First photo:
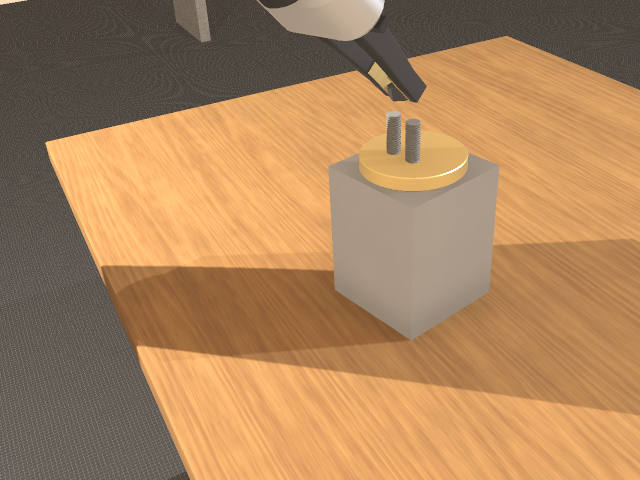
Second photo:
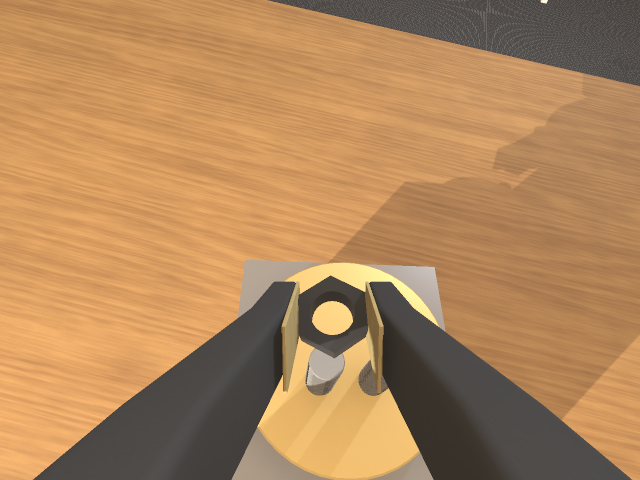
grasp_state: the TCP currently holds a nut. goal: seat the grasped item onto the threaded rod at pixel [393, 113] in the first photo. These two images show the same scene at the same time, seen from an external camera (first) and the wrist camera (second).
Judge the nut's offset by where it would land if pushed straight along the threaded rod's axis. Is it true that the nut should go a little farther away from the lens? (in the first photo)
No

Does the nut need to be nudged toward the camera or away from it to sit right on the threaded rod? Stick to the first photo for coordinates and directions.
Toward it

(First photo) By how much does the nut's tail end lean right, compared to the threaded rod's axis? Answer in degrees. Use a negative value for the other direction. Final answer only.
-8

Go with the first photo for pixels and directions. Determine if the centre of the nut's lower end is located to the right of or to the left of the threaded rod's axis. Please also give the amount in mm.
7 mm right
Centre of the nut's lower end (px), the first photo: [402, 96]
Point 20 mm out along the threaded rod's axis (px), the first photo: [393, 89]
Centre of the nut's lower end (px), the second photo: [332, 320]
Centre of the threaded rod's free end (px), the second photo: [327, 361]
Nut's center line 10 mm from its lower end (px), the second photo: [332, 312]
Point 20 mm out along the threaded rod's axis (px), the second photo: [333, 344]
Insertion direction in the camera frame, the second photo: [-0.10, 0.51, 0.85]
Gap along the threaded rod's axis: 12 mm
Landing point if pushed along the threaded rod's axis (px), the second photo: [328, 332]
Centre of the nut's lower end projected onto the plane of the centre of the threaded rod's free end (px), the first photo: [402, 110]

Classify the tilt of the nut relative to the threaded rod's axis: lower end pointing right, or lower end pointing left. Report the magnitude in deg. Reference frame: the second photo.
4° right
